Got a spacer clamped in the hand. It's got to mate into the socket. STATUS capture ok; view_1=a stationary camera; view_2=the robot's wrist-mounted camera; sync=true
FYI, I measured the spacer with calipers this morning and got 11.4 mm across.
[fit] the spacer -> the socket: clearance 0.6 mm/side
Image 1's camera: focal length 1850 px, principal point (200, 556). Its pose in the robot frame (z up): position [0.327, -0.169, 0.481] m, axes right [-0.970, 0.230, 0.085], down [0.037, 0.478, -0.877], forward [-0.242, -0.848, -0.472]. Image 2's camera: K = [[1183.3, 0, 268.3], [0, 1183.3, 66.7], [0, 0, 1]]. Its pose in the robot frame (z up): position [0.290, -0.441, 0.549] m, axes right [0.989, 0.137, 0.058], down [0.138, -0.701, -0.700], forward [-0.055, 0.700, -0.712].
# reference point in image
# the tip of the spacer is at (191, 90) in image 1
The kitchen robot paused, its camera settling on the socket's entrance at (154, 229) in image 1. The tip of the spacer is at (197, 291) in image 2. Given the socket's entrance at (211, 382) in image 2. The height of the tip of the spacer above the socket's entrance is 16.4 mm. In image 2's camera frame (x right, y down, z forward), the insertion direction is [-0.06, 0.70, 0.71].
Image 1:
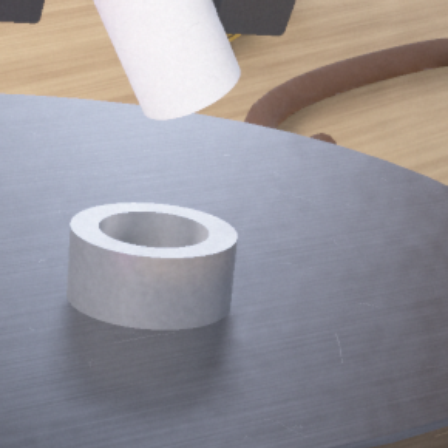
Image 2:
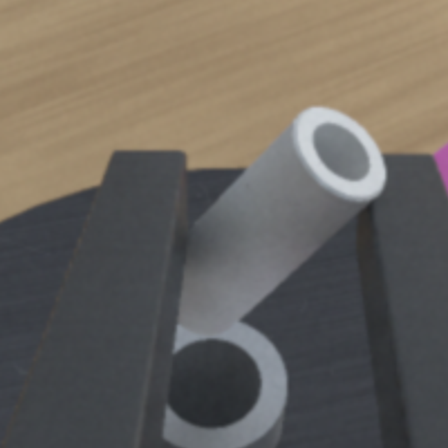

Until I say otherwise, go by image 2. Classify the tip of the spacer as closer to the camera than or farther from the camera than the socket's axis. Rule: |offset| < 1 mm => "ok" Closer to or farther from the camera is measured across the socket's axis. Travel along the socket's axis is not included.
Farther
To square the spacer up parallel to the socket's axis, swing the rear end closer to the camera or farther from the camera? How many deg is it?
0°
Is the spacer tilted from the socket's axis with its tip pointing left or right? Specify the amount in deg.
Left, 28°
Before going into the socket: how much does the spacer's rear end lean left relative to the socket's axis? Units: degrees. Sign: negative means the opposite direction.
-28
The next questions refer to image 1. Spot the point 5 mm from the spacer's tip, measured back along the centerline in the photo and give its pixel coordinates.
(173, 49)
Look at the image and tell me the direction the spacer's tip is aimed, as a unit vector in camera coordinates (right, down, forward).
[0.37, 0.72, 0.58]
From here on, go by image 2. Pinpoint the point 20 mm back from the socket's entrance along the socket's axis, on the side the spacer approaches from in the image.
(216, 292)
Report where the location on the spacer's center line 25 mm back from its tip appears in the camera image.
(315, 176)
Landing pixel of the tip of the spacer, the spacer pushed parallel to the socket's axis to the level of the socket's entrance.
(195, 364)
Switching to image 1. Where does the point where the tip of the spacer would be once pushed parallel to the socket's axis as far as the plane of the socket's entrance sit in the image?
(179, 235)
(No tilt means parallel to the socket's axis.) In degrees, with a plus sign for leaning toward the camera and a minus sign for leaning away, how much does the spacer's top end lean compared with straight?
+11°
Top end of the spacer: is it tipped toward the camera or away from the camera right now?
toward
